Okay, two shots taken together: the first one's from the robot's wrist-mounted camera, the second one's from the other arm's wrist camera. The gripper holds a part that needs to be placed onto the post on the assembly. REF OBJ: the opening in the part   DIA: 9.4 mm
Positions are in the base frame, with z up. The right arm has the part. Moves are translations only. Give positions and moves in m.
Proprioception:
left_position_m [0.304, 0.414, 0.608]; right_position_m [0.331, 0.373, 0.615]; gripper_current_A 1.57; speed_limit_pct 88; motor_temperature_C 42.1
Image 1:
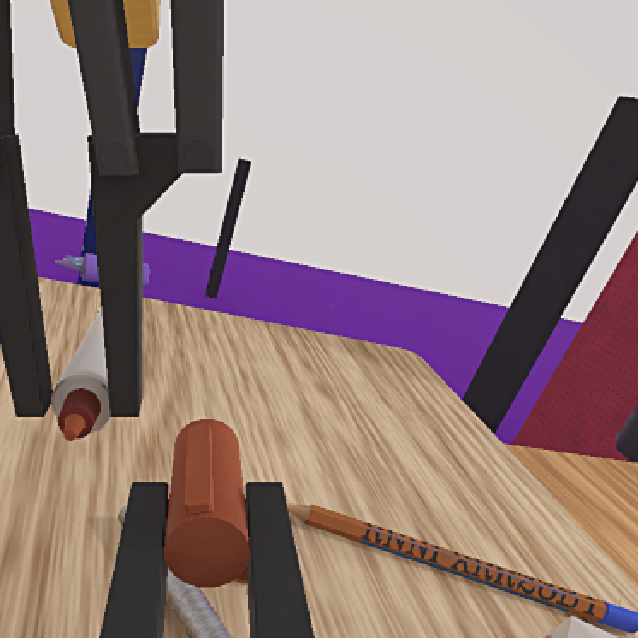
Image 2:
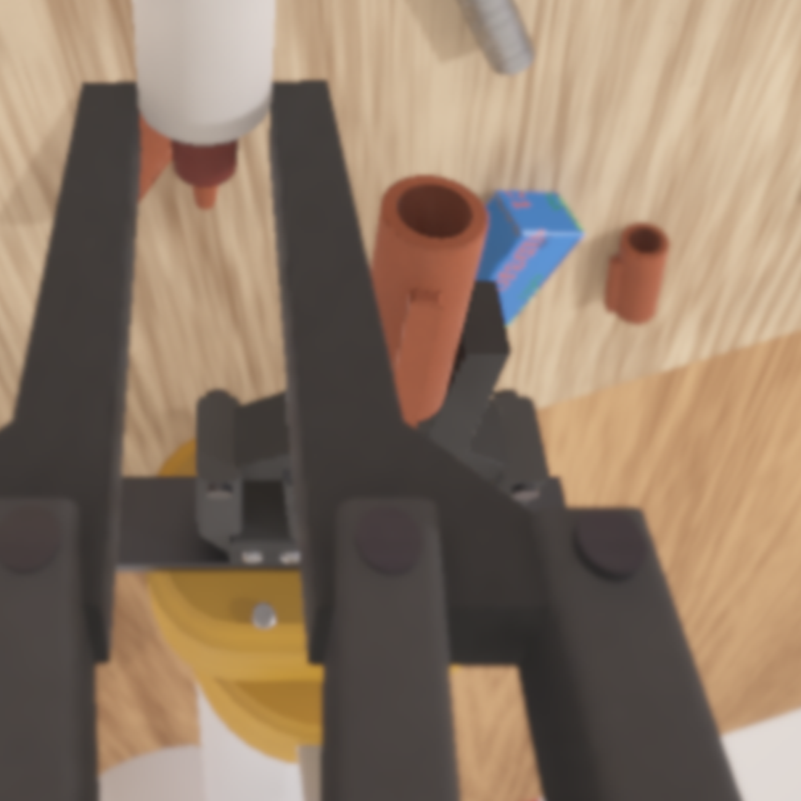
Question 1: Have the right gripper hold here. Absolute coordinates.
[0.331, 0.373, 0.615]
